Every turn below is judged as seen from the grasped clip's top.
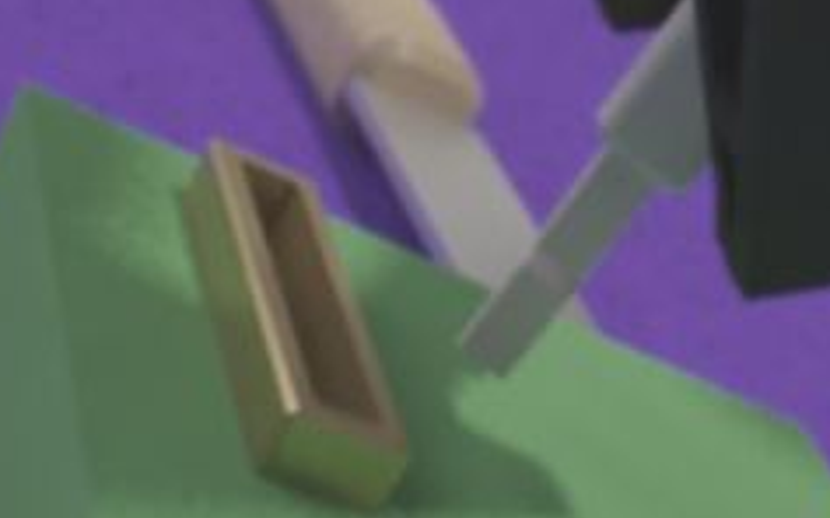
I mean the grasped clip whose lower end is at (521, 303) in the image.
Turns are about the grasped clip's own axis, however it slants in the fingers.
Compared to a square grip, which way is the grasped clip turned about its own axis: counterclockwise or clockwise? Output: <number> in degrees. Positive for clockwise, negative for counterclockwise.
+28
